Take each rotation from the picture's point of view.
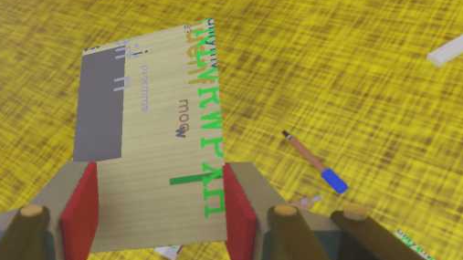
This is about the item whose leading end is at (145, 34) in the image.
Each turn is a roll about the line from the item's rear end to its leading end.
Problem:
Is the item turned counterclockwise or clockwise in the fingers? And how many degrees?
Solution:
18.2° counterclockwise
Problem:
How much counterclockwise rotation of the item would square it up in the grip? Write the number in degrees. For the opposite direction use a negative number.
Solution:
-18.2
